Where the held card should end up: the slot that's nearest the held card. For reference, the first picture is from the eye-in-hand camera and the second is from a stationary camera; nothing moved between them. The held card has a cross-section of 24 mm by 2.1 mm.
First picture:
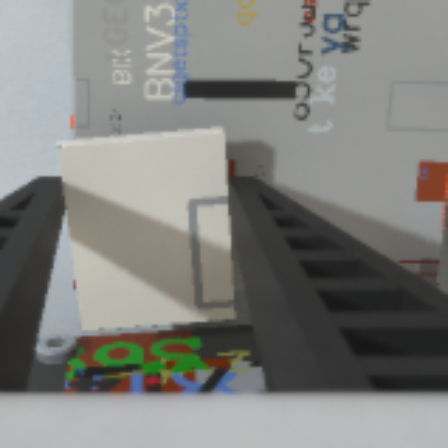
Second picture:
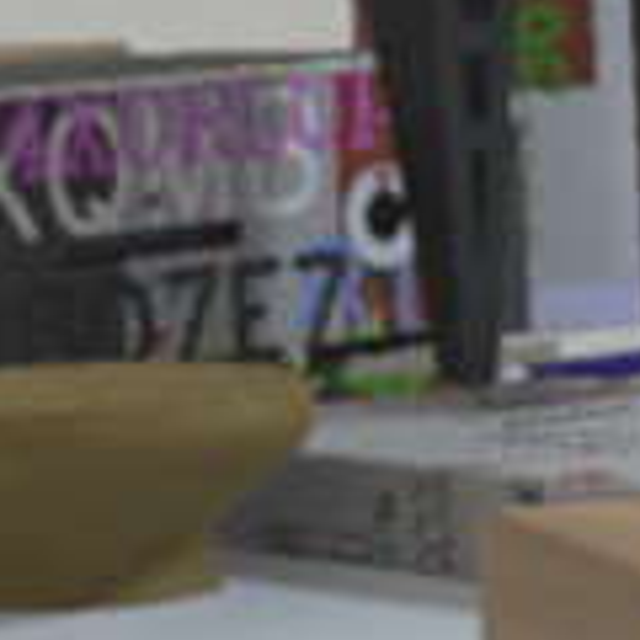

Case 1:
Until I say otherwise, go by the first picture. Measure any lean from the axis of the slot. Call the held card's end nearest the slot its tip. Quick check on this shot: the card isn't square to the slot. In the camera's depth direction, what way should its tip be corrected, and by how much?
Toward the camera, 6°

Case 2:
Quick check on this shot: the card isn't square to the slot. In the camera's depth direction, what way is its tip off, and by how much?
Away from the camera, 6°

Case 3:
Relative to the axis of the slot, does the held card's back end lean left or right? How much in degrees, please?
left, 1°

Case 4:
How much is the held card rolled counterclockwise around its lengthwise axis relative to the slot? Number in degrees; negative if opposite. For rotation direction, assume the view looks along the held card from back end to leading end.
0

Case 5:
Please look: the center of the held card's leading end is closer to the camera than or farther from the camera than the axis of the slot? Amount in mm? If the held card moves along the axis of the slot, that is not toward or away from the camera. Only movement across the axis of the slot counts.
farther, 0.5 mm

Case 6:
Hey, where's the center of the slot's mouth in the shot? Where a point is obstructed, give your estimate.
[152, 367]

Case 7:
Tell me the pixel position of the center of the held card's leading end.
[158, 322]

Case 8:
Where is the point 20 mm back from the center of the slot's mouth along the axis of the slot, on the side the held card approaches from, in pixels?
[142, 253]

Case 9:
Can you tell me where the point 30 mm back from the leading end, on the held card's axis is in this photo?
[141, 148]

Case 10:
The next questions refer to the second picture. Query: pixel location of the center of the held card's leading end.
[429, 357]

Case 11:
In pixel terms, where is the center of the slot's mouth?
[391, 348]

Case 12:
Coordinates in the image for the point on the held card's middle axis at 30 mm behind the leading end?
[627, 340]

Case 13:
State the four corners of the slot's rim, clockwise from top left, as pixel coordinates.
[304, 344], [473, 322], [475, 351], [306, 374]

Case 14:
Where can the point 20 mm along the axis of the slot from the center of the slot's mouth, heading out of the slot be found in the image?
[518, 355]

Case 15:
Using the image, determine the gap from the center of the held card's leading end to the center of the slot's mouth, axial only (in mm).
7.7 mm

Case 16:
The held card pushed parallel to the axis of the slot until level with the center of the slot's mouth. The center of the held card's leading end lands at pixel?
[381, 354]

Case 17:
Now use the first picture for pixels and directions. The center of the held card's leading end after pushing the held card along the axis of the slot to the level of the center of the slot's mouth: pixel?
[162, 365]
